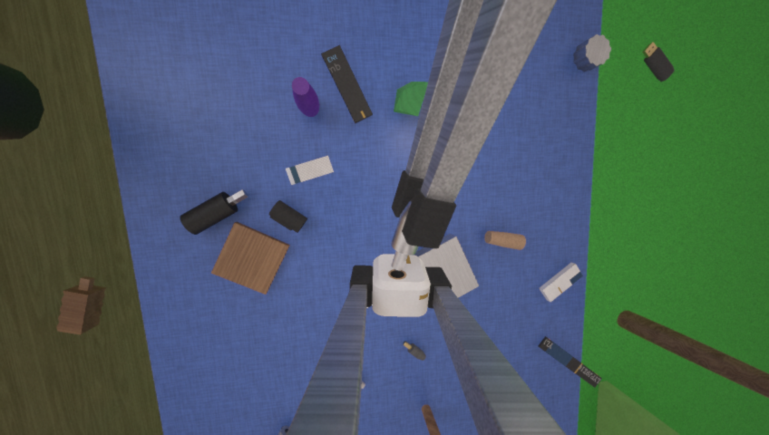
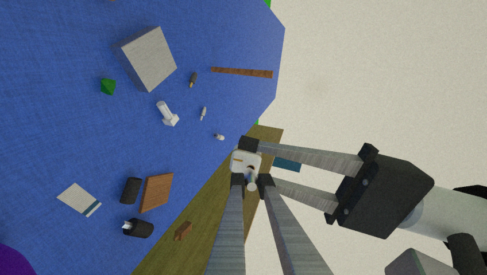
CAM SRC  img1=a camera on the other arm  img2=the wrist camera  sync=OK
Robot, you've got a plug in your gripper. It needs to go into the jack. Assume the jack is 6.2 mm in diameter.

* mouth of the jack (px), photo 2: (250, 168)
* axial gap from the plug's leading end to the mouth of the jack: 2.2 mm
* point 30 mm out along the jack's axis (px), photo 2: (249, 190)
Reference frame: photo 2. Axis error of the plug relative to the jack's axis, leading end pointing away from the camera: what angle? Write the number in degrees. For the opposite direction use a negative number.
12
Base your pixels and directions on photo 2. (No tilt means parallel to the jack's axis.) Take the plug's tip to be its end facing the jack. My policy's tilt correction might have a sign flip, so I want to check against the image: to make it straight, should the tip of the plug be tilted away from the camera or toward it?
The tip should be tilted toward the camera.
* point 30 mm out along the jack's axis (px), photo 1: (401, 209)
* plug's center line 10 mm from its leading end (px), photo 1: (403, 249)
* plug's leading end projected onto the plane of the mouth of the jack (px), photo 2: (249, 168)
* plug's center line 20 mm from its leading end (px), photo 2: (250, 179)
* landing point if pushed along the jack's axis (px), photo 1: (396, 272)
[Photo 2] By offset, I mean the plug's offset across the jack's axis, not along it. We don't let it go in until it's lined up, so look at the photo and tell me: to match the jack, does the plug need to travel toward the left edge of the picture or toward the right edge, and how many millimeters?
Toward the right edge, 1.7 mm
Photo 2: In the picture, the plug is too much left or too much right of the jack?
Too much left
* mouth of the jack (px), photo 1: (397, 274)
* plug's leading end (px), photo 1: (396, 267)
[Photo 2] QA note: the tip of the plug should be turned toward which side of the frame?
Right
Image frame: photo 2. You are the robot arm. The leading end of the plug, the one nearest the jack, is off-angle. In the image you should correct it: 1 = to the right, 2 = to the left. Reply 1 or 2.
1
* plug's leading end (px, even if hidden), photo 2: (248, 169)
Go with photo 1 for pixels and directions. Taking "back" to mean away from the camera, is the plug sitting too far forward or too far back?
too far back
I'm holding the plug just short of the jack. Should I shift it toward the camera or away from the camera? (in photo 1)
I should shift it toward the camera.
